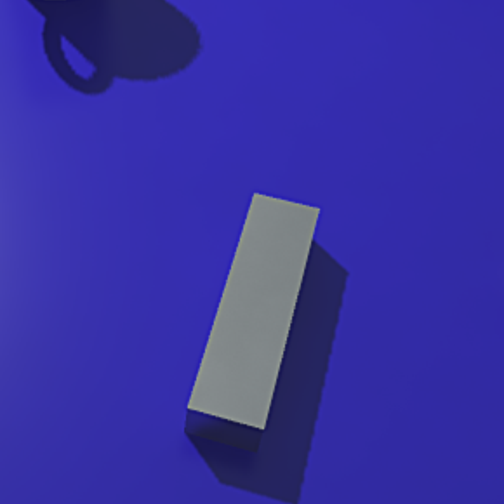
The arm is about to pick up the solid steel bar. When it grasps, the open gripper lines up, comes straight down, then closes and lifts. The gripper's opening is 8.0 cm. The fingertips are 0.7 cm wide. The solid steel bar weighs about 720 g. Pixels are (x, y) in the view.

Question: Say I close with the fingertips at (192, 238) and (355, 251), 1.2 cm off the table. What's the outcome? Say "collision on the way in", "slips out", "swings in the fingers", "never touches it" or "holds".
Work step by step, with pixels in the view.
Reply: Way in: clear.
The fingers overlap it by 1.0 cm from their tips.
Width at the pads: 3.4 cm
Once gripped, the pads press on it about 10° from head-on.
Weight: about 720 g
Center of mass: (255, 314), 4.3 cm horizontally from the middle of where it's gripped
That's more twist than the pads can resist.
Answer: swings in the fingers
